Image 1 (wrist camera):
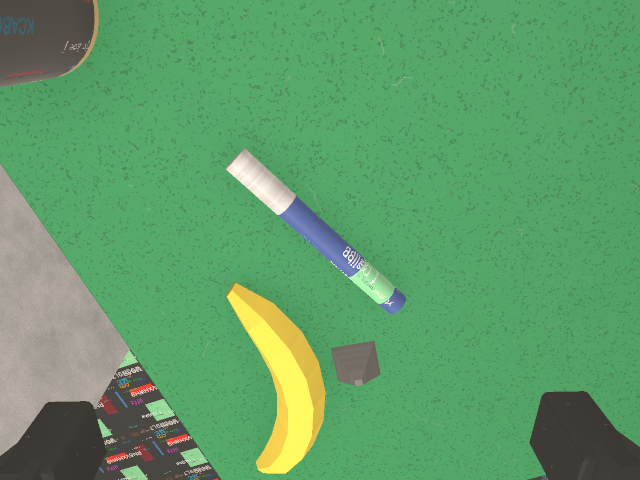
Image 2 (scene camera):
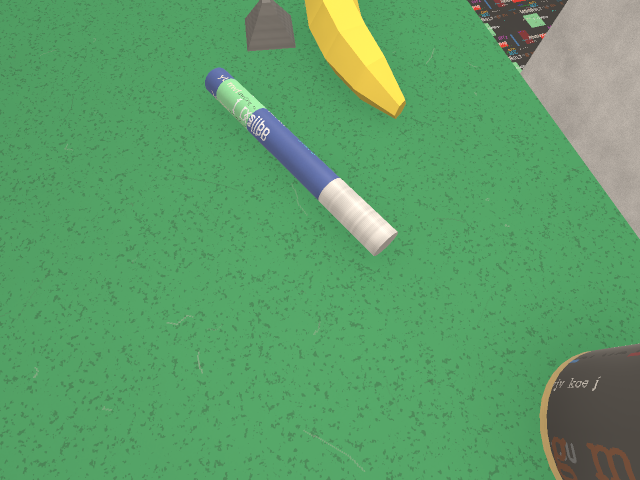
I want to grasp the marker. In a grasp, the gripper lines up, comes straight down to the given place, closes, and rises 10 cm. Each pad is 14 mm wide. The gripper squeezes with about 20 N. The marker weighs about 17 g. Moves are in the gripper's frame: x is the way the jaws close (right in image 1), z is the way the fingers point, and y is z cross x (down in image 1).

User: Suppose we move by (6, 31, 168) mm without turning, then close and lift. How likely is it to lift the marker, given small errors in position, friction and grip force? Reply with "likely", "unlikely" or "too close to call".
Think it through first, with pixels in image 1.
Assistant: Open fingertips: (242, 241) and (409, 238)
Their height above the table: 14 mm
Way in: clear.
The fingers overlap it by 2 mm from their tips.
They meet a corner or a slope.
That's too steep for friction to hold.
Answer: unlikely

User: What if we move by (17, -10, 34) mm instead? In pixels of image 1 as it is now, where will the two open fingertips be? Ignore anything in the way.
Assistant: (202, 309) and (545, 302)

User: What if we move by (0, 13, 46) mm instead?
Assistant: (167, 345) and (465, 340)
